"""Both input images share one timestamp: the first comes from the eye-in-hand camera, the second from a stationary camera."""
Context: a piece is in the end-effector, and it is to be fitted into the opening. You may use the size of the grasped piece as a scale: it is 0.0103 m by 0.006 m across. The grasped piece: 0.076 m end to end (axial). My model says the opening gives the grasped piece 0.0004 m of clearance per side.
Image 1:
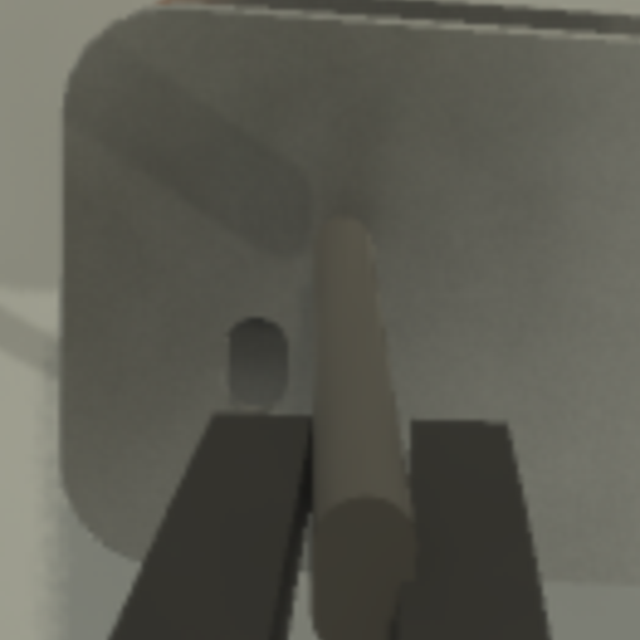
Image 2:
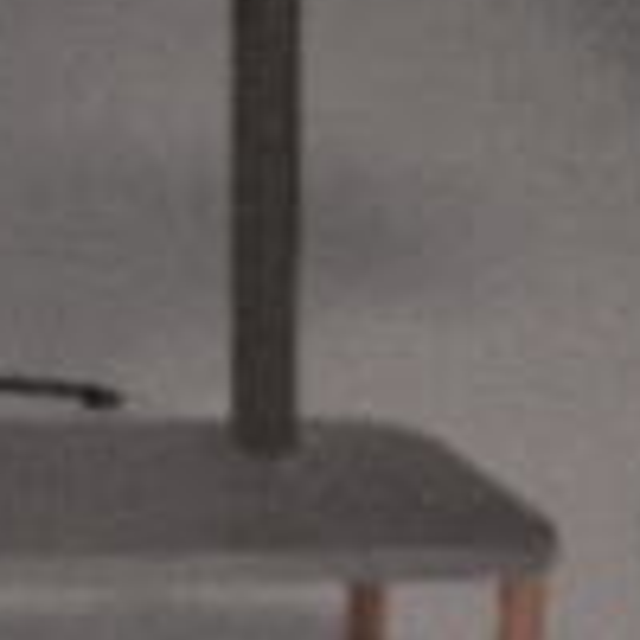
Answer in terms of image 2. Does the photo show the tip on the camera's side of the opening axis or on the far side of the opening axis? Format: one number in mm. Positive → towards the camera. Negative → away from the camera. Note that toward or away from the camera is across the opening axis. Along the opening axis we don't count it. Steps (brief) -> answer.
Image 2: tip at (264, 446), opening at (302, 465)
Image 1: tip at (342, 265), opening at (255, 367)
Let g be the gap along the axis, d the offset away from image 2's camera, and s the offset to the right in image 2
s ≈ -4.3 mm
In image 2 it looks 1.8 mm out along the axis: 0.97 g + 0.23 d = 1.8
In image 1 it looks -12.6 mm out along the axis: 0.31 g + 0.95 d - 0.05 s = -12.6
Solving: g = 5.5 mm, d = -15.3 mm
=> +15.3
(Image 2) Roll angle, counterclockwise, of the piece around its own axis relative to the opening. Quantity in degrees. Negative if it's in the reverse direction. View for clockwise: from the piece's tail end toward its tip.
+1
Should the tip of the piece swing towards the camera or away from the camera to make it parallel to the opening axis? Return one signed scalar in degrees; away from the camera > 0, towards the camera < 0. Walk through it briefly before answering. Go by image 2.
If it were straight, the piece would be seen about 77° from end-on
It's seen about 76° from end-on
Its tail end leans 77 - 76 = 1° towards the camera, so its tip points away from the camera
=> -1
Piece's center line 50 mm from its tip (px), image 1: (353, 429)
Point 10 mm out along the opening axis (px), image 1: (246, 396)
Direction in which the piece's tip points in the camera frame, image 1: [-0.14, -0.24, 0.96]
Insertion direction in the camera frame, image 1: [-0.08, -0.24, 0.97]
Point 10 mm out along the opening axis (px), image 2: (307, 379)
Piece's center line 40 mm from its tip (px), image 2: (265, 86)
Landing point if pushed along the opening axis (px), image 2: (261, 495)
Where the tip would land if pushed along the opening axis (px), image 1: (344, 253)
